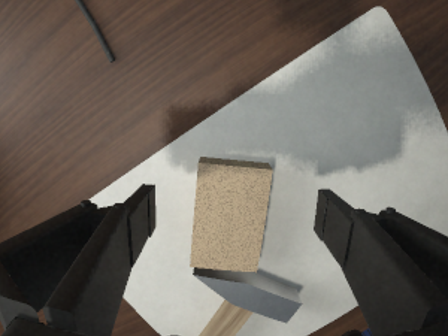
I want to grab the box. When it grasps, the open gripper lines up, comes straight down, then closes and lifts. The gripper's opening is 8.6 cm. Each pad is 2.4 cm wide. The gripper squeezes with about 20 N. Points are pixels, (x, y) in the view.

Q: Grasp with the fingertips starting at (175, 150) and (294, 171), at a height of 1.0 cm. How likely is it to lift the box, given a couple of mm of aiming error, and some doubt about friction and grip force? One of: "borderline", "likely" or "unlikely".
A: likely
